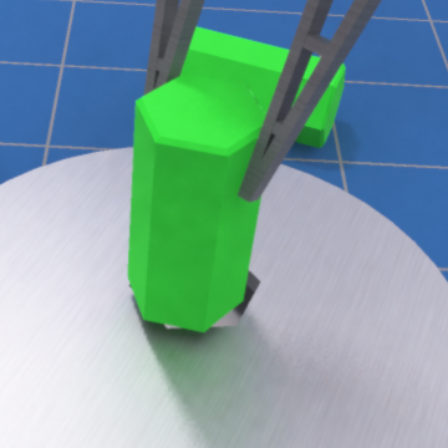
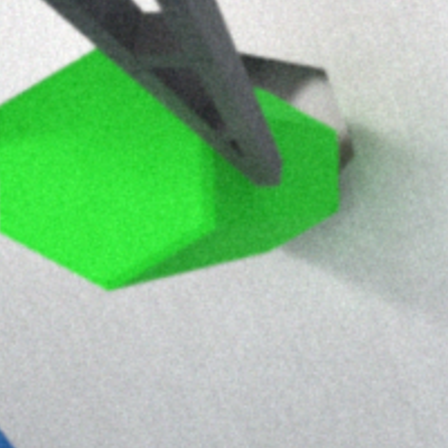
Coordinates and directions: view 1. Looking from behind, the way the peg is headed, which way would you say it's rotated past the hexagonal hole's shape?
Clockwise.

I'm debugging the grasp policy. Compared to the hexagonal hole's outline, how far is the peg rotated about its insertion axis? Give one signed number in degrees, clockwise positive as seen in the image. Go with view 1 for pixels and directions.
18°

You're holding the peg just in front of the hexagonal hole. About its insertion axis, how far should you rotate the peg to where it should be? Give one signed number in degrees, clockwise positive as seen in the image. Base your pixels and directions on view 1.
-18°

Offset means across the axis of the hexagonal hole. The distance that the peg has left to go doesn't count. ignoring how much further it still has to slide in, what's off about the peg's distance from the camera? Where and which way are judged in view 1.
it's too close

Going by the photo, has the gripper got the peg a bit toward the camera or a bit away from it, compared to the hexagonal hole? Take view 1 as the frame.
A bit toward the camera, 7.3 mm.

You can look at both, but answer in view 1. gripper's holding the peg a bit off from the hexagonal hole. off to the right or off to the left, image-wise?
to the left

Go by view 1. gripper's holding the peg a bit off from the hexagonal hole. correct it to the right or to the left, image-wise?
to the right

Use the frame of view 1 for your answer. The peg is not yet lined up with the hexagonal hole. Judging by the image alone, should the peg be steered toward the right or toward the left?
Toward the right
